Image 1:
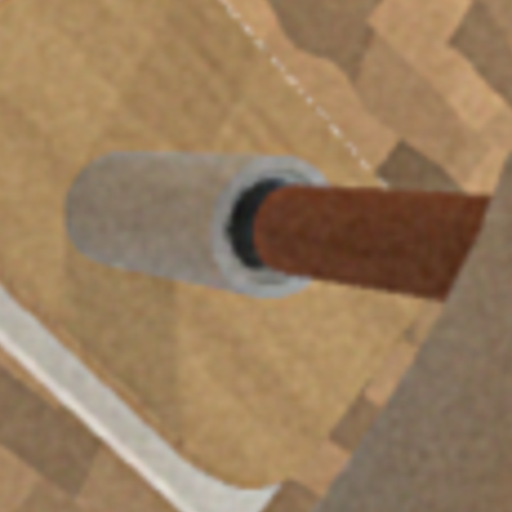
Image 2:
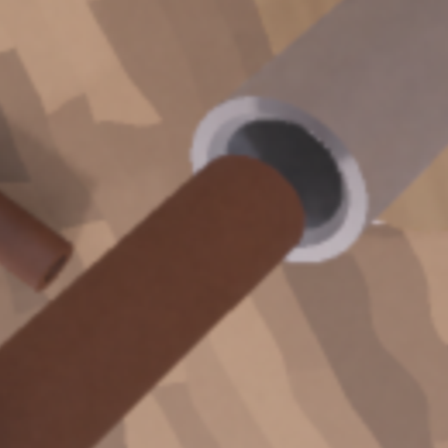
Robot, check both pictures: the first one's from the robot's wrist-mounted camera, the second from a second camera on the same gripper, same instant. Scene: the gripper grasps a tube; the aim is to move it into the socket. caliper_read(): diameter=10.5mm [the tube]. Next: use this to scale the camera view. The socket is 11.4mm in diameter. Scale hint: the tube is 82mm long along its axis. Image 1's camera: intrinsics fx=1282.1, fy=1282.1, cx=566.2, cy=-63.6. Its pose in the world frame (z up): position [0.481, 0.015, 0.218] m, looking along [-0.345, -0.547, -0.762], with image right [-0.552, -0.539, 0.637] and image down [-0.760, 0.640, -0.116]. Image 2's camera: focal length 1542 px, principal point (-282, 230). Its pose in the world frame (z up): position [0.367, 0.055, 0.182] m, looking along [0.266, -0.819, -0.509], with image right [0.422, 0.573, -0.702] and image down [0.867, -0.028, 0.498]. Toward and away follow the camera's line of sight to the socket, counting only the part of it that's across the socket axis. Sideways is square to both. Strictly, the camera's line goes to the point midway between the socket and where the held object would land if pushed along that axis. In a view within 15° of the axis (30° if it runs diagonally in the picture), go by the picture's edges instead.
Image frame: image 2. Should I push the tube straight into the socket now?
Yes. It's lined up and straight, so slide it straight in.
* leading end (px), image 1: (294, 229)
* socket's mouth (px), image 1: (276, 226)
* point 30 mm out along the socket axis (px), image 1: (413, 242)
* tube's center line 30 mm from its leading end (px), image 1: (438, 245)
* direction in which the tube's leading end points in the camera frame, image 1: [-0.64, 0.12, 0.76]
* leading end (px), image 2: (248, 206)
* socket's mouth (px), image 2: (275, 181)
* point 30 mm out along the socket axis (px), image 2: (79, 363)
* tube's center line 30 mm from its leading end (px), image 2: (45, 397)
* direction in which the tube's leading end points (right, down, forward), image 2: [0.70, -0.50, 0.51]
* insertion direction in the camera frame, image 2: [0.70, -0.50, 0.51]
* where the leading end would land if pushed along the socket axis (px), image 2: (276, 181)
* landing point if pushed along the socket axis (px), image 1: (276, 226)
